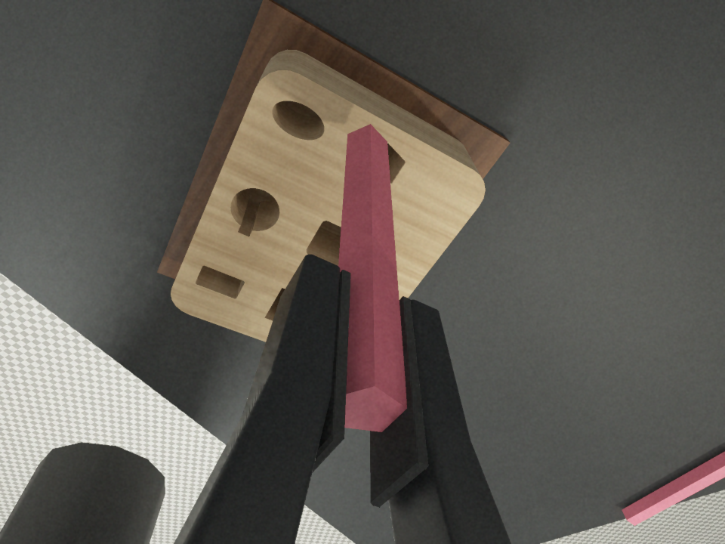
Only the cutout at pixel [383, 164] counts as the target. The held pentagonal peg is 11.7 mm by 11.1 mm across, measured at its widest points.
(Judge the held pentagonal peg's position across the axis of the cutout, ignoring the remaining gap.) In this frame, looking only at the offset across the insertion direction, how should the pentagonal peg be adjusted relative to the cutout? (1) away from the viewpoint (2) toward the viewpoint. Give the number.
1

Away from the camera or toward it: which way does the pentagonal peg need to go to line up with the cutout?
away

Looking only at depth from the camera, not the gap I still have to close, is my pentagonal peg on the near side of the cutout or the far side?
It's on the near side.

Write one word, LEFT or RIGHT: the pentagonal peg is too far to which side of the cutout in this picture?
LEFT

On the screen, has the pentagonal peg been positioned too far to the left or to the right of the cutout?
It has been positioned too far to the left.

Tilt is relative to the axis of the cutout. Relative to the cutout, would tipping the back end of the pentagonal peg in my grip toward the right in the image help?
Yes

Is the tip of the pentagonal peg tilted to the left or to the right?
The tip is tilted to the right.

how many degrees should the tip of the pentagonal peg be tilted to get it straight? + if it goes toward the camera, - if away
-4°

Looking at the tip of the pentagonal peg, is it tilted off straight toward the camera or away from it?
Toward
